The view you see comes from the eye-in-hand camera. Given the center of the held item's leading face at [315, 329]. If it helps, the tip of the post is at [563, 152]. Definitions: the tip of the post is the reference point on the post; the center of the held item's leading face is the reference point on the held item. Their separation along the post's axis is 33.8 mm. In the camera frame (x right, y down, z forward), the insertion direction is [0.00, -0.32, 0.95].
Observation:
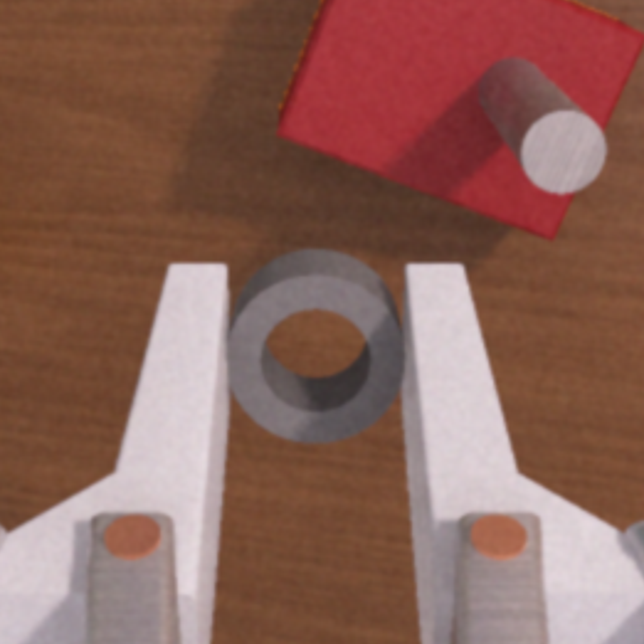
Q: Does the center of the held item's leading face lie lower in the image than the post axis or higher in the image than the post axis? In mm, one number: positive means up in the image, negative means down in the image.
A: -13
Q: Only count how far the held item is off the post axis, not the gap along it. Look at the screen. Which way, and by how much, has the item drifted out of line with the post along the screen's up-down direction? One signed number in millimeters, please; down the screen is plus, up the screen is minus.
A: +13 mm
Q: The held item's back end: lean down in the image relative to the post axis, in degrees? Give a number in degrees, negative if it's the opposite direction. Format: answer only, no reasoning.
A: 0.0
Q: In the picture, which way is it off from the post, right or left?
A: left
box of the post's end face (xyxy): [521, 110, 605, 193]
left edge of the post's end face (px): [521, 152]
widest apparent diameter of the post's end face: 86 px
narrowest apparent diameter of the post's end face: 80 px
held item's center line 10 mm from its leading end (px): [315, 360]
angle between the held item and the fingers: 17.7 deg
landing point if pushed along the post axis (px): [315, 247]
